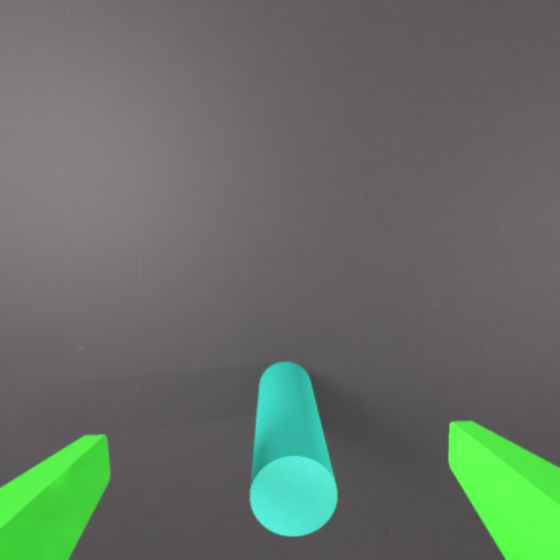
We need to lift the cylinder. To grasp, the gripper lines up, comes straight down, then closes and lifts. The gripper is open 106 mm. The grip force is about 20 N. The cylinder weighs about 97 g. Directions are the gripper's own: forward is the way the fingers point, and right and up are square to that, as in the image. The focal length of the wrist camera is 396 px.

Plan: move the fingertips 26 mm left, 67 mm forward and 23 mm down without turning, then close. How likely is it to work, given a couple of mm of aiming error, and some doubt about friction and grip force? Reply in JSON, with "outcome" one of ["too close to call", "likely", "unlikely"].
{"outcome": "unlikely"}

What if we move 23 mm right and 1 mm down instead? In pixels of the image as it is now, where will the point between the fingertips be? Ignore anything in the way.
(353, 449)

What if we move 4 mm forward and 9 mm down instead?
(280, 469)
